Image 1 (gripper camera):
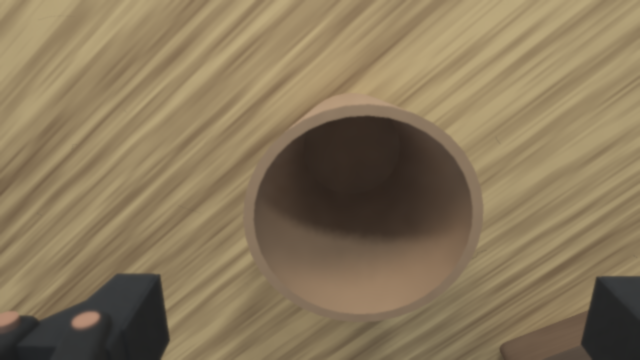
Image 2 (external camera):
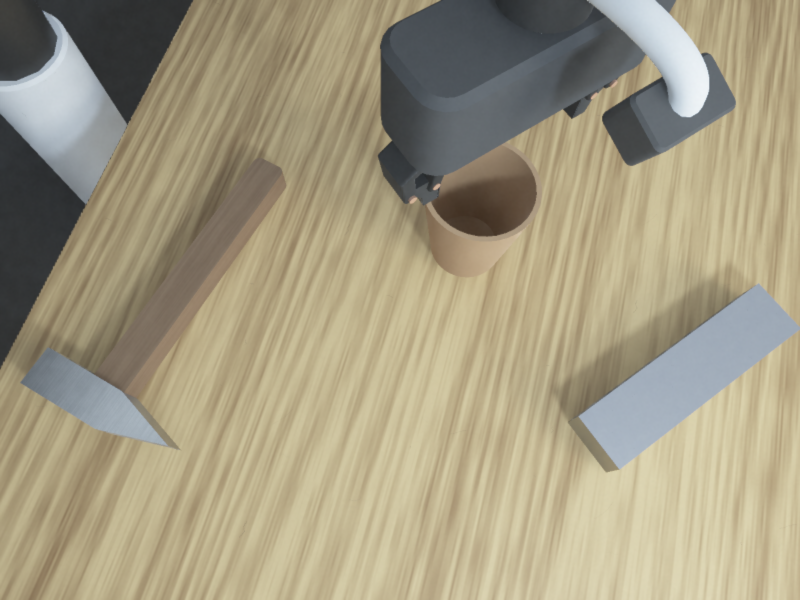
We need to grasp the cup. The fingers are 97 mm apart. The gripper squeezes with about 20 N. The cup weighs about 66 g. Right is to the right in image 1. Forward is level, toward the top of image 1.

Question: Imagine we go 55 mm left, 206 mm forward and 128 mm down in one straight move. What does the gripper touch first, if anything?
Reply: The solid steel bar
